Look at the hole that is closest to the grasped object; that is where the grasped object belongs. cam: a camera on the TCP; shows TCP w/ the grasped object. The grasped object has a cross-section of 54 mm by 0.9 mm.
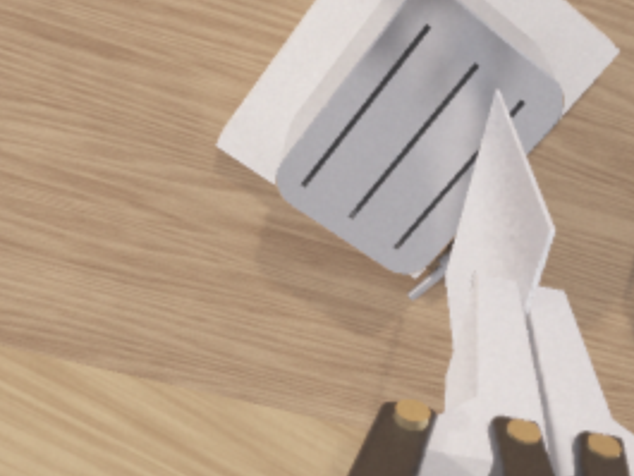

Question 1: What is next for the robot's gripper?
Tilt the grasped object's tail end 2 degrees farther from the camera, pivoting on its tip. Twist it 25 degrees clockwise, as seen from its tail end. Shift the grasped object 3.3 mm left and 1.0 mm closer to the camera. Then guide it straight in.
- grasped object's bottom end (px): (471, 187)
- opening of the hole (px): (456, 177)
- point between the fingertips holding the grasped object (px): (503, 336)
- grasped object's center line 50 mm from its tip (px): (489, 272)
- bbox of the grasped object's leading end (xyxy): [446, 94, 497, 270]
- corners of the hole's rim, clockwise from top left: (519, 100), (524, 104), (399, 248), (394, 245)
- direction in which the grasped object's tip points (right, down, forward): [-0.05, -0.46, 0.89]
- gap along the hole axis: 5.3 mm
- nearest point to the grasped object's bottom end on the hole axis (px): (458, 185)
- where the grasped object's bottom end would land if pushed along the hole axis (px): (469, 179)
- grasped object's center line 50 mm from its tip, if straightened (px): (489, 281)
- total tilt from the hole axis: 2 degrees
